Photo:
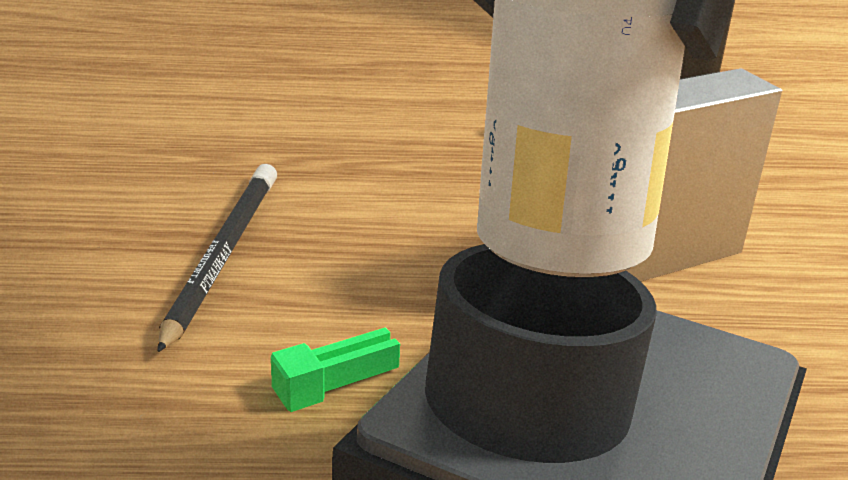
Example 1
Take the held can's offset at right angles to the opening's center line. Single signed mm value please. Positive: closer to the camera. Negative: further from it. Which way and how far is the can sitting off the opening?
-4.0

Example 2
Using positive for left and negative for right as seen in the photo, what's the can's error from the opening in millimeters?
-2.0 mm

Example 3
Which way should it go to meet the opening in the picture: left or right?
Left

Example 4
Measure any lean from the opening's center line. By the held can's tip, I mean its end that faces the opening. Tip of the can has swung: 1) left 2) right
2

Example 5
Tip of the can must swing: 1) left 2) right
1

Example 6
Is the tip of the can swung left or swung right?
It's swung right.
